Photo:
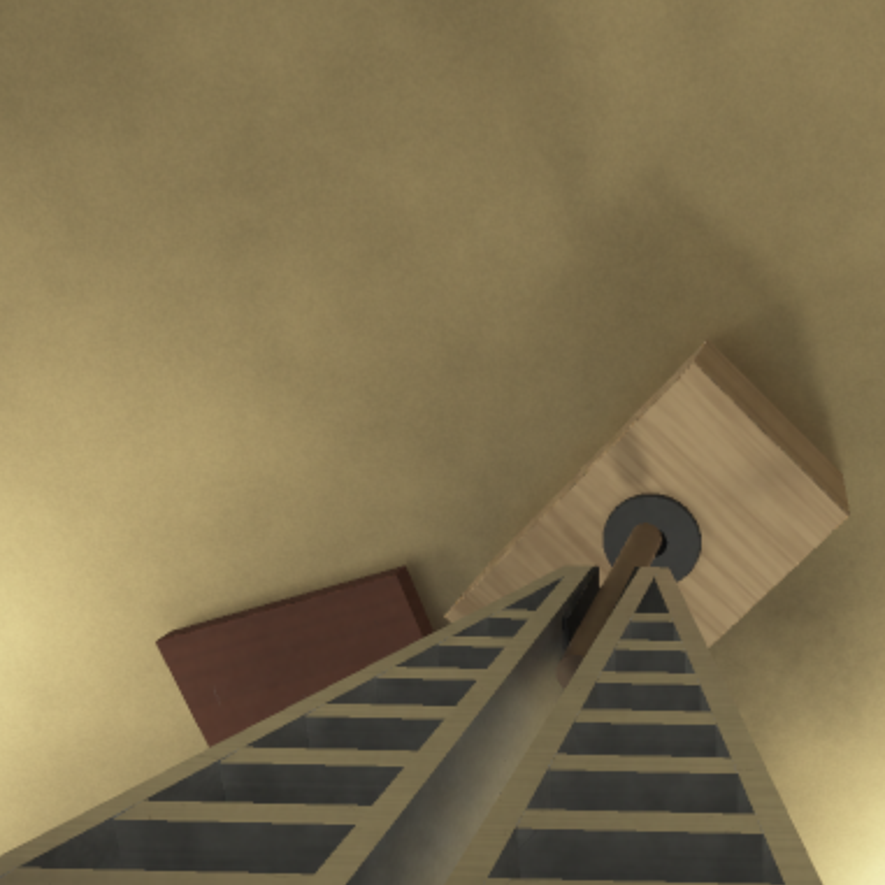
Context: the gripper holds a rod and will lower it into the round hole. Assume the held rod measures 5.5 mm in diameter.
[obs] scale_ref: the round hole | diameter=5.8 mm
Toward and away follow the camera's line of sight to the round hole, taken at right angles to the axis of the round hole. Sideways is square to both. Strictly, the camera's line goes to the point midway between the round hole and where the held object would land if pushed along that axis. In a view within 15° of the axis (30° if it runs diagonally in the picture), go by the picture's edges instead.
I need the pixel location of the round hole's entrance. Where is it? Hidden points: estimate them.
(651, 542)
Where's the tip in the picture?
(646, 537)
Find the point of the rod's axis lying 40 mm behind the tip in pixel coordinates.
(601, 625)
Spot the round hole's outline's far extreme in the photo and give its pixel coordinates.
(645, 556)
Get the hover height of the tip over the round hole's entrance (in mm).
7.7 mm
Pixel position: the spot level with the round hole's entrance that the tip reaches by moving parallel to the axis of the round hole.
(651, 525)
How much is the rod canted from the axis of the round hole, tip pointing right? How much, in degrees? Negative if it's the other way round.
1.1
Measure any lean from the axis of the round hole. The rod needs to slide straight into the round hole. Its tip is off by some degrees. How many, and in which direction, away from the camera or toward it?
2.1 degrees, toward the camera.
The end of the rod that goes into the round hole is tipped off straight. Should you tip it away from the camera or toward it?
away
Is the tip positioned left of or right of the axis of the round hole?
Left
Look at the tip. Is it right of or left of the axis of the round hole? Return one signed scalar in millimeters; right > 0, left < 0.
-1.3
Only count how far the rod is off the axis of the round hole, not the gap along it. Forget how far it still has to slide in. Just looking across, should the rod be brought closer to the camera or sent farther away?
farther away
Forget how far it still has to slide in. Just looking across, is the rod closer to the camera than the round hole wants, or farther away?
closer
